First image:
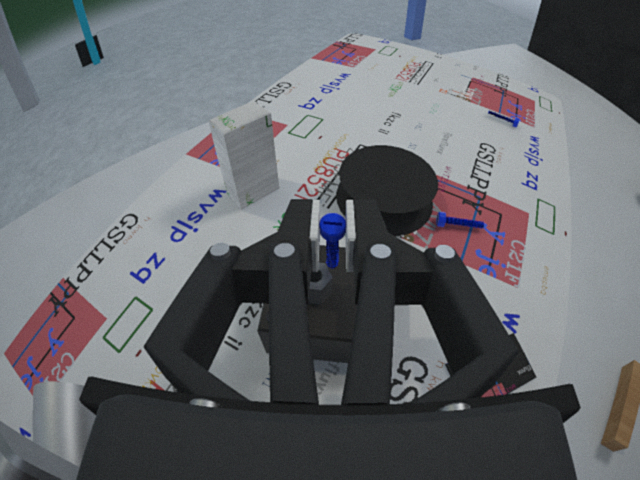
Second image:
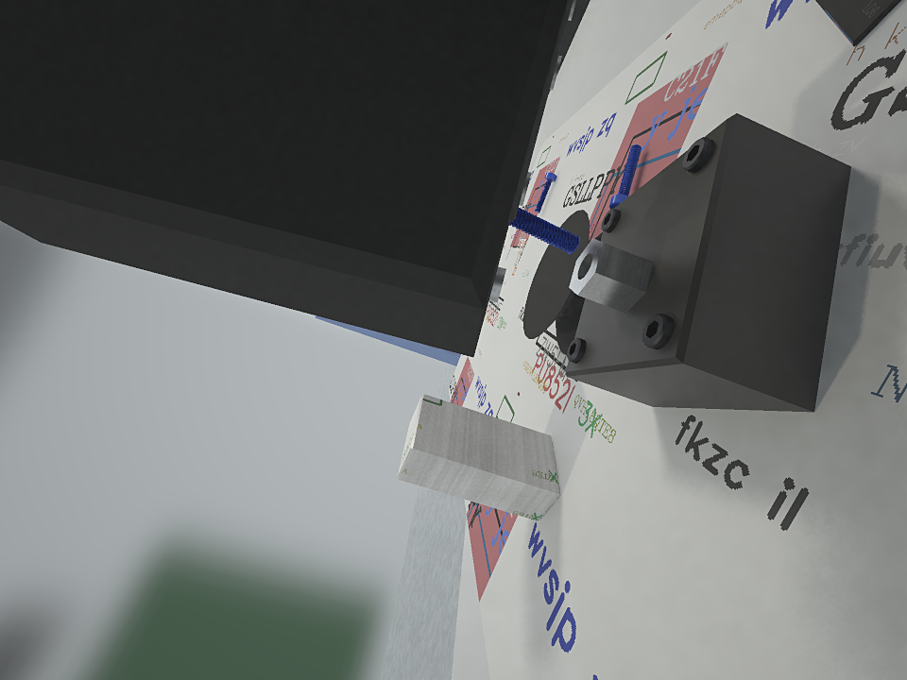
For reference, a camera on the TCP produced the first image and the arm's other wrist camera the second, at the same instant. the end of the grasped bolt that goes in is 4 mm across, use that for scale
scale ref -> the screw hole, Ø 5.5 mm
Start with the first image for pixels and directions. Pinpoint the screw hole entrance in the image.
x=314, y=275

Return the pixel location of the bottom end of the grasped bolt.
x=332, y=263

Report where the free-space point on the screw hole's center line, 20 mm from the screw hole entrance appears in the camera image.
x=313, y=239

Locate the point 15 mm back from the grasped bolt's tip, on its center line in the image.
x=332, y=242

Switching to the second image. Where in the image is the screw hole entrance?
x=585, y=266

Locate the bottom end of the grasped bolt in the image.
x=574, y=245

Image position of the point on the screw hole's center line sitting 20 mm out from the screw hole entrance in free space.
x=490, y=229

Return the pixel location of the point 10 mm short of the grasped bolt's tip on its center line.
x=533, y=225

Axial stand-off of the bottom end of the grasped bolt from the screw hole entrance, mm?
2 mm

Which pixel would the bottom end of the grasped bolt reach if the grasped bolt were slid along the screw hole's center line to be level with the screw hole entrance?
x=581, y=248

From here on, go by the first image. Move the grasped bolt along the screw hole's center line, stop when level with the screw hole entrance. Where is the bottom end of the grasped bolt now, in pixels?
x=332, y=266

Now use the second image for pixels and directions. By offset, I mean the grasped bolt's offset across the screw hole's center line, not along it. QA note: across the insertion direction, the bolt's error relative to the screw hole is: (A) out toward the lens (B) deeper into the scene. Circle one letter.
B

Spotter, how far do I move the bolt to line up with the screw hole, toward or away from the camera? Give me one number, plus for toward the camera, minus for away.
+6 mm

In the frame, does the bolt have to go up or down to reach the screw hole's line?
It has to go down in the frame.

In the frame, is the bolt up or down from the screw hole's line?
It's up from the line in the frame.

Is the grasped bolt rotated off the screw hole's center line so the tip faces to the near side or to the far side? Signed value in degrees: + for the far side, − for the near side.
8

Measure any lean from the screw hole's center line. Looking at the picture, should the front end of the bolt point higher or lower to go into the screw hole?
higher

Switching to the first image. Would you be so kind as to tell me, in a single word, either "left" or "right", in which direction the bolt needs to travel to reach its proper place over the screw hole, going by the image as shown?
left

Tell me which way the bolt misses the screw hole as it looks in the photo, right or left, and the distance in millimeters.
Right, 6 millimeters
